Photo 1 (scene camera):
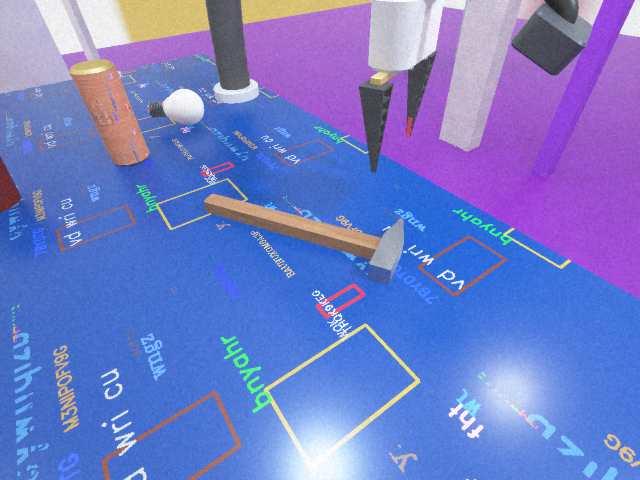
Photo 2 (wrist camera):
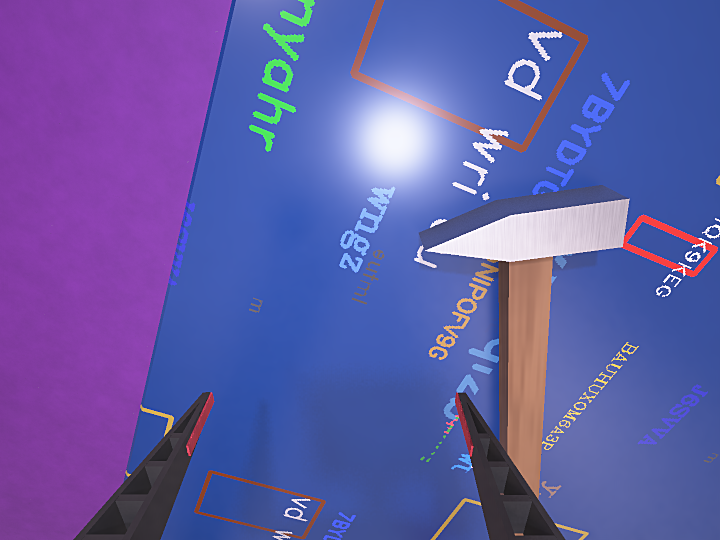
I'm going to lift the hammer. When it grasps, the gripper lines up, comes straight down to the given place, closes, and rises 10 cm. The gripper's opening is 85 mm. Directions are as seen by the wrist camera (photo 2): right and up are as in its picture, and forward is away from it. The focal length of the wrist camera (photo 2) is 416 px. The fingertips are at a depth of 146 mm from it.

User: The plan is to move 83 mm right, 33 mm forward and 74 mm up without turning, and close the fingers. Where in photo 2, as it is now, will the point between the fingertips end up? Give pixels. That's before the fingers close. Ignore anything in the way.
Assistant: (531, 201)

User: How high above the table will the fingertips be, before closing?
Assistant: 7 mm

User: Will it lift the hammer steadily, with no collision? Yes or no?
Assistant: No

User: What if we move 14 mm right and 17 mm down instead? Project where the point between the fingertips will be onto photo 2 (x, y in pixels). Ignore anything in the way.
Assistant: (373, 446)

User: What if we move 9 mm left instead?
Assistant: (307, 396)

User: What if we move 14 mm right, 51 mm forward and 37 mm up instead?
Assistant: (369, 286)

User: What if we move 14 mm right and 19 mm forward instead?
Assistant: (372, 382)

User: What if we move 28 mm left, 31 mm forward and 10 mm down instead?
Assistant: (273, 398)

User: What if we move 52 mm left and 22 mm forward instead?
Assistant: (208, 380)

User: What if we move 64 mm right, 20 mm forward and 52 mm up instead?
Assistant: (498, 250)
